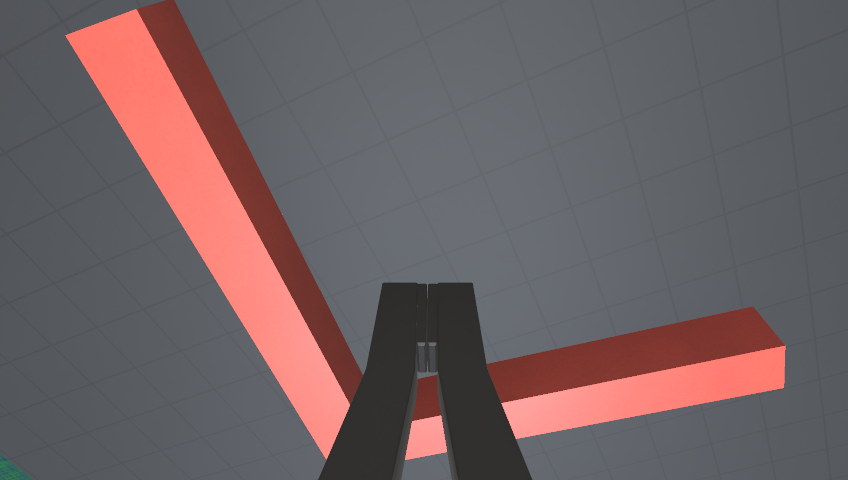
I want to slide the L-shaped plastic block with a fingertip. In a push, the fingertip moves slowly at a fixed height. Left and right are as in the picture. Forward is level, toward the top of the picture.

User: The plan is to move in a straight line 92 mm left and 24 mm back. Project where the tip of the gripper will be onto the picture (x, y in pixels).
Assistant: (100, 363)

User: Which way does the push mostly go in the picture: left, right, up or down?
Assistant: left

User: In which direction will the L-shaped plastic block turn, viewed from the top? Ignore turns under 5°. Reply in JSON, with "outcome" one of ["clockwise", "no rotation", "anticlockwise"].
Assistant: {"outcome": "anticlockwise"}

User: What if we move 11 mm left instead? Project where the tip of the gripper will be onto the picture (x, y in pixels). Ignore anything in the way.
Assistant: (386, 297)

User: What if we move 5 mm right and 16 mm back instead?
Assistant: (446, 346)

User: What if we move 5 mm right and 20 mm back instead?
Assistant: (445, 358)

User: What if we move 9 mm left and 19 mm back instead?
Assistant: (394, 352)
